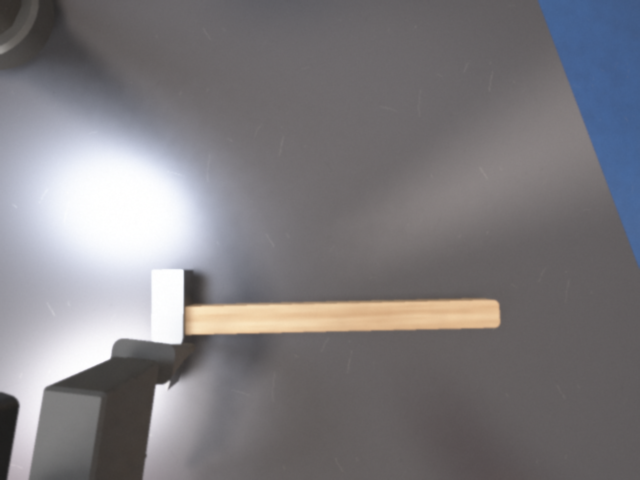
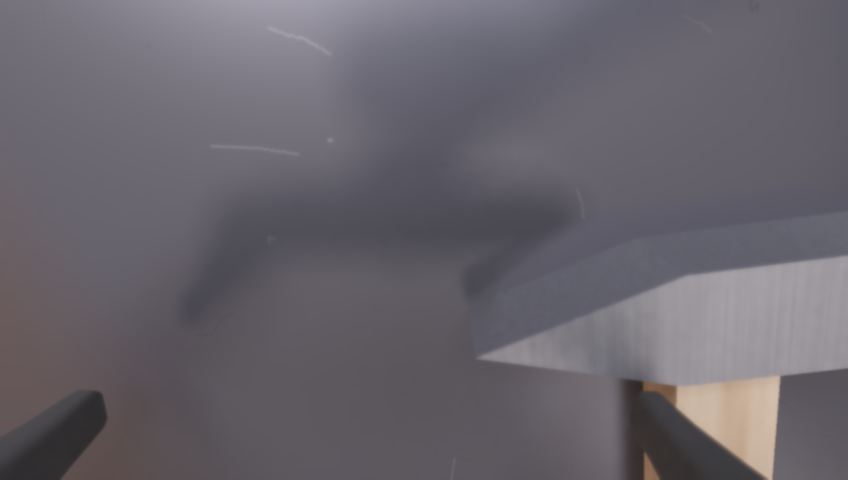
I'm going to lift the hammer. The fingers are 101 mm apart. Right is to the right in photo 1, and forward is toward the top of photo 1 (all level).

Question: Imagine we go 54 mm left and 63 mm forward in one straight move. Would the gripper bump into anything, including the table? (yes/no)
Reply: yes
